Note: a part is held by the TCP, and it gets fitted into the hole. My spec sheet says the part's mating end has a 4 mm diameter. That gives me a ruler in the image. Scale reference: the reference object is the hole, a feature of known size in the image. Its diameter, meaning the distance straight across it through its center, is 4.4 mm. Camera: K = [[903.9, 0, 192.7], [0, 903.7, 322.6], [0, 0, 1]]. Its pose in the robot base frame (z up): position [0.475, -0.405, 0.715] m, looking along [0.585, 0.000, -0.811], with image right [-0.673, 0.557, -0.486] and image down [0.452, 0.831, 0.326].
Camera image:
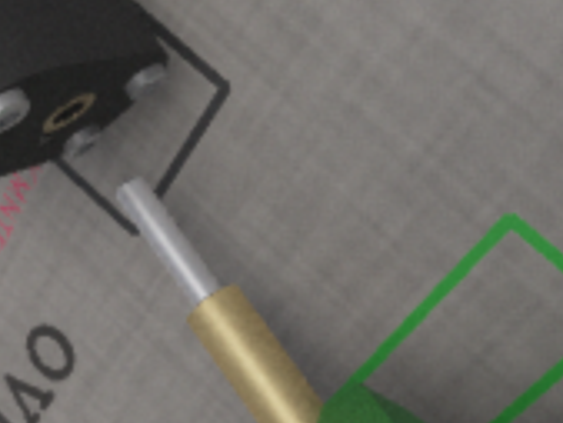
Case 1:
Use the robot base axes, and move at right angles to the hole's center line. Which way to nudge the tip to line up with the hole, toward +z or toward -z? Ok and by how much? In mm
6 mm +z

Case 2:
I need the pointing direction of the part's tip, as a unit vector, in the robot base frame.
[0.15, -0.97, -0.17]

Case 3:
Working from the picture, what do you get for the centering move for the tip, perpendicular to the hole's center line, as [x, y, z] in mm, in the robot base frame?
[-3.1, 0.0, 6.2]

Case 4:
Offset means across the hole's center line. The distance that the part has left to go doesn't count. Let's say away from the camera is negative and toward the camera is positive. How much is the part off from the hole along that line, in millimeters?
-7 mm

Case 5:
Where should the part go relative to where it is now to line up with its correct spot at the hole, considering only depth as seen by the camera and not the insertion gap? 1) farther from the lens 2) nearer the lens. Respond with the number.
2

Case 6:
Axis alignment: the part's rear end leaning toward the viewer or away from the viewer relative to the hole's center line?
toward

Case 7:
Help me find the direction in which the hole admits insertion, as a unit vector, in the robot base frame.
[0.00, -1.00, 0.00]

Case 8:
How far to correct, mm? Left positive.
1 mm

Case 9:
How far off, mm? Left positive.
-1 mm

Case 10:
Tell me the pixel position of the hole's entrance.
(68, 112)

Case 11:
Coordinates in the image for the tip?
(127, 184)

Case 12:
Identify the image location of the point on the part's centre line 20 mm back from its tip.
(222, 317)

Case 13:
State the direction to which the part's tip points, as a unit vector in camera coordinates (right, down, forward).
[-0.56, -0.80, 0.22]

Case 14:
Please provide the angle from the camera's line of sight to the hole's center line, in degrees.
75

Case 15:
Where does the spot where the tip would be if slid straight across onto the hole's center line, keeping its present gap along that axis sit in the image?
(114, 180)

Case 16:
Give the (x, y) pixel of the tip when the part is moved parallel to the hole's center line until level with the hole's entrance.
(84, 120)
